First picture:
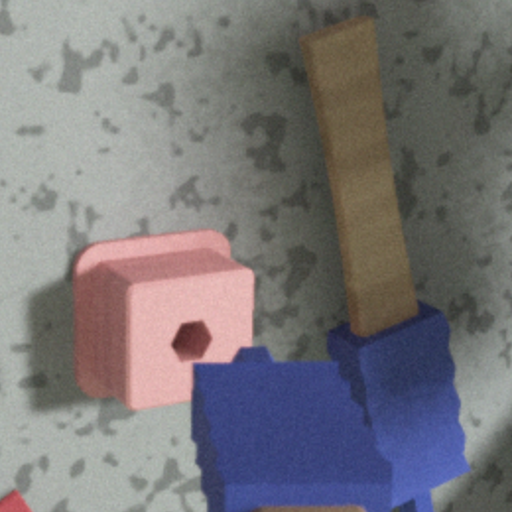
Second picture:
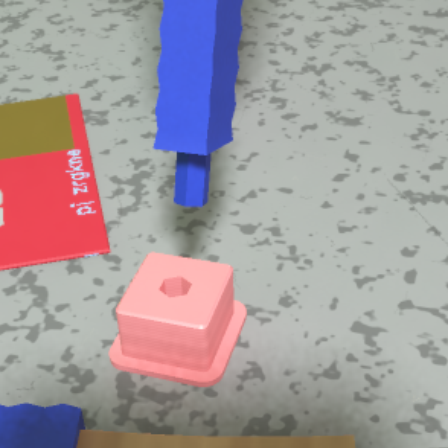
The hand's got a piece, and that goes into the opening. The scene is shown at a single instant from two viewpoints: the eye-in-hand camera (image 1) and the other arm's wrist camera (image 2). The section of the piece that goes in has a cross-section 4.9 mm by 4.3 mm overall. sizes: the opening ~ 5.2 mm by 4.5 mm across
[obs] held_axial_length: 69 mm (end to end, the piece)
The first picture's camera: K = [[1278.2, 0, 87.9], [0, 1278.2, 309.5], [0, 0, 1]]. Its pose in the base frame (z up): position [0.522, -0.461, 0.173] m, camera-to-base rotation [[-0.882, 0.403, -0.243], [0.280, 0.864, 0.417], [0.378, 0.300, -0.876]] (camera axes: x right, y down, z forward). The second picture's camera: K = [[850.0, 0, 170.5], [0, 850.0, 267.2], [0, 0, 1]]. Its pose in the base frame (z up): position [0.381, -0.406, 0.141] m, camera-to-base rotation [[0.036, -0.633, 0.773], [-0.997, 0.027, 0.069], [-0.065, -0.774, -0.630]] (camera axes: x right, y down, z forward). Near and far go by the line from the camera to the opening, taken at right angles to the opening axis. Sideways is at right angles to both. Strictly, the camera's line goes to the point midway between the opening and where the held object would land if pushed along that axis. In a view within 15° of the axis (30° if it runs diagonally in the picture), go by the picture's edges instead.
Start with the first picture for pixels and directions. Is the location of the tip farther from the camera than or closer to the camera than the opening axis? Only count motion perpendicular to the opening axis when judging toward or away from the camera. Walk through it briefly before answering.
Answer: The first picture: tip at (252, 365), opening at (191, 341)
The second picture: tip at (190, 203), opening at (175, 286)
Let g be the gap along the axis, d the offset away from the first picture's camera, and s the offset downward in the first picture
s ≈ -1.5 mm
In the first picture it looks 6.1 mm out along the axis: 0.55 g + 0.83 d + 0.01 s = 6.1
In the second picture it looks 11.7 mm out along the axis: 0.76 g - 0.32 d + 0.57 s = 11.7
Solving: g = 15.3 mm, d = -2.8 mm
=> Closer

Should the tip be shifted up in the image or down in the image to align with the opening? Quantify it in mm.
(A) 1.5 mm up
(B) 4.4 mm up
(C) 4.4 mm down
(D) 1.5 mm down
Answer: D

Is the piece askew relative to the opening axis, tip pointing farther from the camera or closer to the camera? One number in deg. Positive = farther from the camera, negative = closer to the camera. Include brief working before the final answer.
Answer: Tip at (252, 365)
20 mm back along its center line: (283, 456)
If it were straight, that would be at (369, 446)
The difference has a component of 53.5 px closer to the camera
At about 9.31 px/mm, that's 53.5 / 9.31 = 5.7 mm
Its tail end leans asin(5.7 / 20) = 17° that way, so its tip points farther from the camera
=> 17

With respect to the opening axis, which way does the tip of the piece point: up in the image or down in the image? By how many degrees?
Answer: Up, 14 deg
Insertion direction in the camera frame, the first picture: [-0.38, -0.30, 0.88]
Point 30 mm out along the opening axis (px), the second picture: (161, 113)
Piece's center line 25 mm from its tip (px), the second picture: (203, 21)
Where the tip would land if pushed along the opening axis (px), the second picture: (195, 284)
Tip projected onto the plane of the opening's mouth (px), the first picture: (182, 317)

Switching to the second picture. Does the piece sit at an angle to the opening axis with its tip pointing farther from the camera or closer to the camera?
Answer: Closer

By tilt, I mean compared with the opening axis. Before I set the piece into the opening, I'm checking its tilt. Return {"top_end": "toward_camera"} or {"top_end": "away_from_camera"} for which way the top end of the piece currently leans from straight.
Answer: {"top_end": "away_from_camera"}
